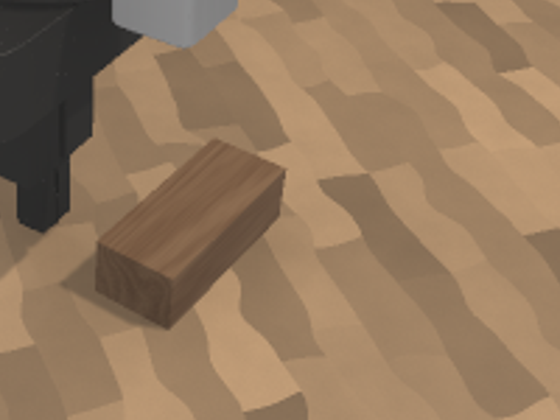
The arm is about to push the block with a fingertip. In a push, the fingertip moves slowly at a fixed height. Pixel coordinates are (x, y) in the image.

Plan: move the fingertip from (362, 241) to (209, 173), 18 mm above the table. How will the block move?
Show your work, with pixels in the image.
In the image, it goes mostly left.
The center of mass is at (192, 228). Projected to the push's height, it's at (193, 216).
The push's line passes above the center of mass.
Pushing left, above the center of mass, turns it counterclockwise.
Answer: It slides, and turns counterclockwise by about 40° (seen from above).
